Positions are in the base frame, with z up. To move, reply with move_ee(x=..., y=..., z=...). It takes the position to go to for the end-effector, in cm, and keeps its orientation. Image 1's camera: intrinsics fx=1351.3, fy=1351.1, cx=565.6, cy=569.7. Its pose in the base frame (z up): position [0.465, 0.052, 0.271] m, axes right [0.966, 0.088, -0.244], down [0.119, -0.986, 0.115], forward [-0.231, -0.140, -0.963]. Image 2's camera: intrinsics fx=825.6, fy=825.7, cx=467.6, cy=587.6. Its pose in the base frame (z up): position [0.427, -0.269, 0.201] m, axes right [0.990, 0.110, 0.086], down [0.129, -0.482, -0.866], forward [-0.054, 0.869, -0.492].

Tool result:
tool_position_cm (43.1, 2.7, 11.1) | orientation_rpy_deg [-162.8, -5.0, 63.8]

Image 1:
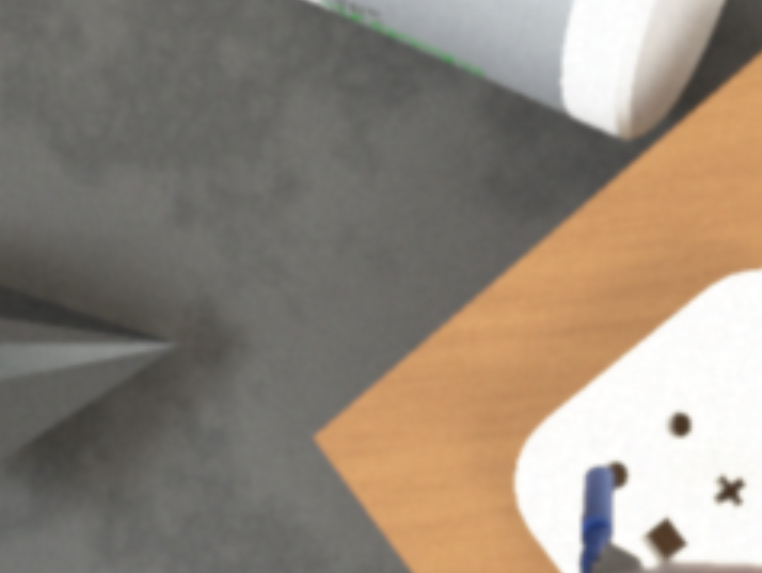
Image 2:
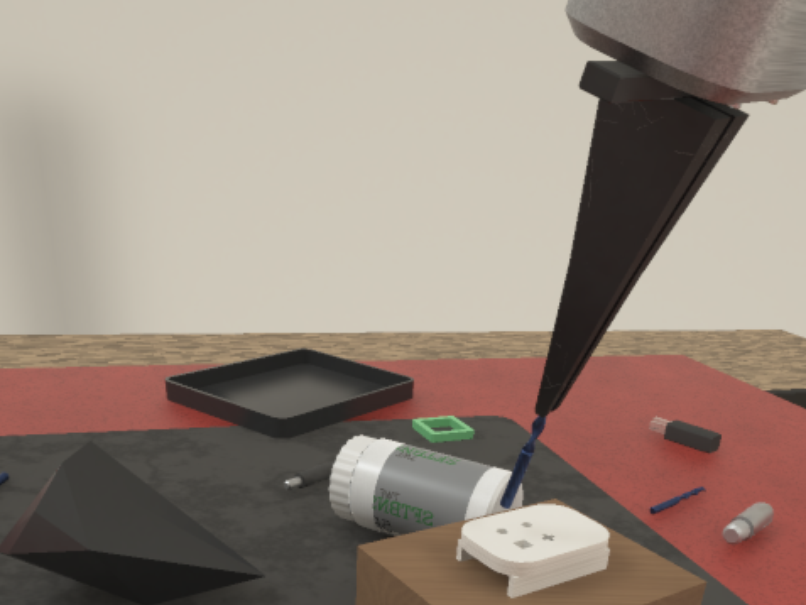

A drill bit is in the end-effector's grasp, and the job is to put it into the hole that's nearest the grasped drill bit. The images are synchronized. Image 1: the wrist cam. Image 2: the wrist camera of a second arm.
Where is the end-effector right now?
(43.1, 2.7, 11.1)
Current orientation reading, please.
[-162.8, -5.0, 63.8]
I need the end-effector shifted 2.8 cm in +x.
move_ee(x=45.9, y=2.7, z=11.1)
